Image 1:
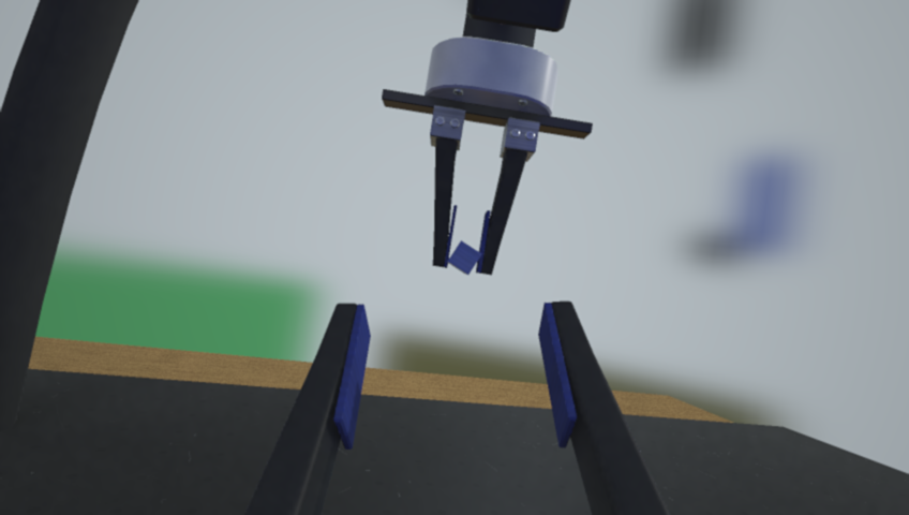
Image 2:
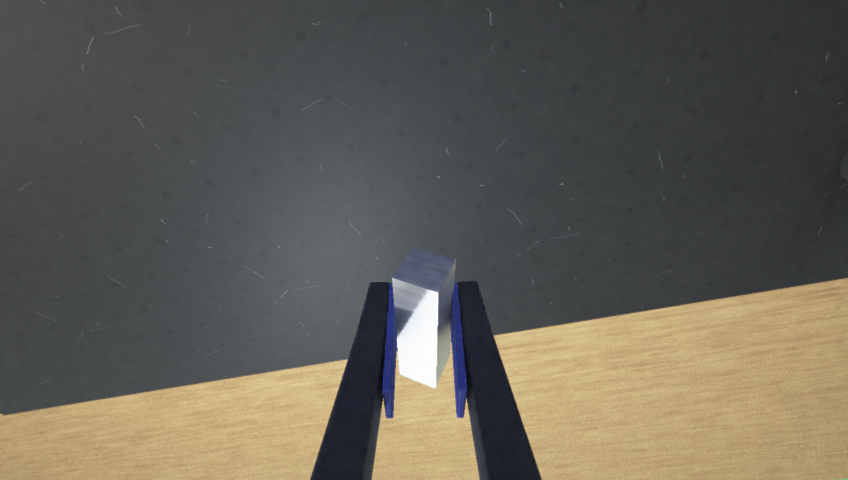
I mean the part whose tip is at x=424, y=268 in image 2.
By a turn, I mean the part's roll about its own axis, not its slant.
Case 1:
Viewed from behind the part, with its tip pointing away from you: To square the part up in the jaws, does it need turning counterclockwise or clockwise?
Clockwise

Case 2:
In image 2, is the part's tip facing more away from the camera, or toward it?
Toward

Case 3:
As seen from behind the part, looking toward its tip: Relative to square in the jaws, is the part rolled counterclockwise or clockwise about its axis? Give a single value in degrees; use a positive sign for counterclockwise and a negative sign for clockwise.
24

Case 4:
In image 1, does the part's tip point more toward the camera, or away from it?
Toward

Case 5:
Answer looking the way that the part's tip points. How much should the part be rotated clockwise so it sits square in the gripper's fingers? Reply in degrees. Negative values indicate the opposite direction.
24

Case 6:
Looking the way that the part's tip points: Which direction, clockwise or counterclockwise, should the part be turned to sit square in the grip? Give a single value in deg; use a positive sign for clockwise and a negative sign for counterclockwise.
24
